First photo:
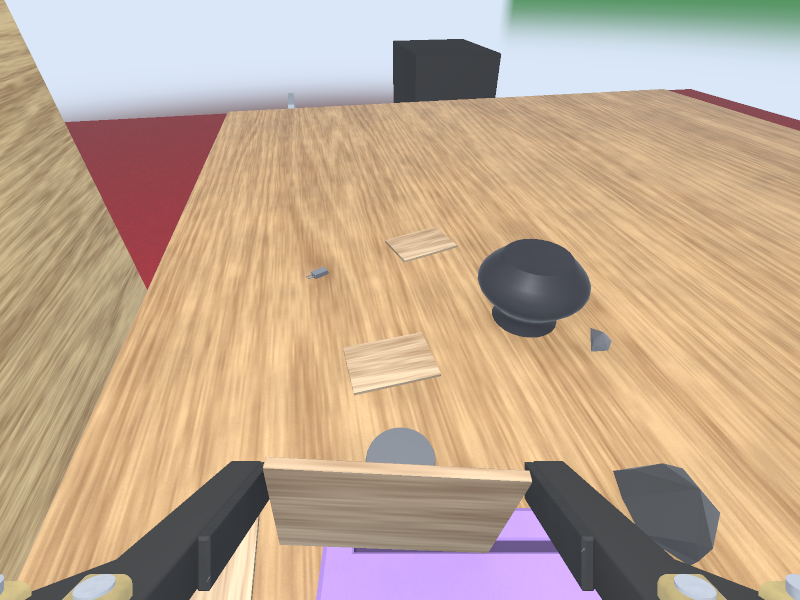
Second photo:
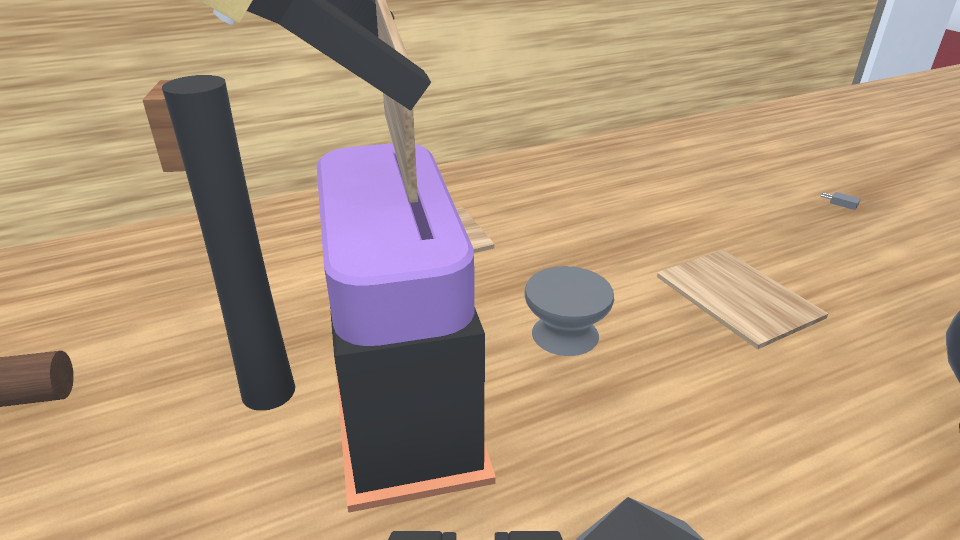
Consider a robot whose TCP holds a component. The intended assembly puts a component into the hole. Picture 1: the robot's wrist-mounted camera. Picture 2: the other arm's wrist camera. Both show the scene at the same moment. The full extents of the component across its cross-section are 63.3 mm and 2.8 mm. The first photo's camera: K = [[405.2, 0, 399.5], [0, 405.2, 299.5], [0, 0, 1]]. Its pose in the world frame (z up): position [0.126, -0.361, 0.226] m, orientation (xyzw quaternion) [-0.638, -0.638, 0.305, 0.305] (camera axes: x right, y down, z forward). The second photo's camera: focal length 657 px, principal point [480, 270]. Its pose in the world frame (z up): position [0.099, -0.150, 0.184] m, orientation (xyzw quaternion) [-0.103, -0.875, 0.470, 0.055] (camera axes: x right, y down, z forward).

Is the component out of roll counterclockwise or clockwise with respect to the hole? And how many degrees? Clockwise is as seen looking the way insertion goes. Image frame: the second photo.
0°
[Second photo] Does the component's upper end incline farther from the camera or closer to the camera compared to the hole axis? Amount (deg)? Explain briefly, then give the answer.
If it were straight, the component would be seen about 67° from end-on
It's seen about 61° from end-on
Its upper end leans 67 - 61 = 6° closer to the camera, so its leading end points farther from the camera
Answer: 6° closer
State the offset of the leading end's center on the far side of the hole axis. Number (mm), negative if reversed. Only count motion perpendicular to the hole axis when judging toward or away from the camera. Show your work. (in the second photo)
The second photo: leading end at [399, 154], hole at [411, 189]
The first photo: leading end at [385, 544], hole at [456, 545]
Let g be the gap along the axis, d the offset away from the second photo's camera, and s the offset to the right in the second photo
s ≈ -3.2 mm
In the second photo it looks 12.7 mm out along the axis: 0.9 g + 0.45 d = 12.7
In the first photo it looks -20.5 mm across the axis (right is positive): -0.97 d - 0.22 s = -20.5
Solving: g = 3.2 mm, d = 21.9 mm
Answer: 21.9
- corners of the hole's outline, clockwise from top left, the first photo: [354, 539], [557, 539], [560, 551], [353, 551]
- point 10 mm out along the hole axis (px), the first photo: [459, 532]
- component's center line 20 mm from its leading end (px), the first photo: [391, 515]
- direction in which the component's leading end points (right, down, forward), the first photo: [-0.10, 0.77, 0.63]
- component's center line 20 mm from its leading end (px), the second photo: [396, 100]
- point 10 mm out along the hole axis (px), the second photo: [409, 161]
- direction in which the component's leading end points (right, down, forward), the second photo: [-0.02, 0.77, 0.63]
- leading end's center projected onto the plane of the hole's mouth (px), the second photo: [400, 162]
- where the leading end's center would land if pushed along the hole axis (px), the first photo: [385, 548]
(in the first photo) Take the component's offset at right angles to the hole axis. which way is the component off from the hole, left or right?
left
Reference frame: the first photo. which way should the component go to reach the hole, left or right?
right
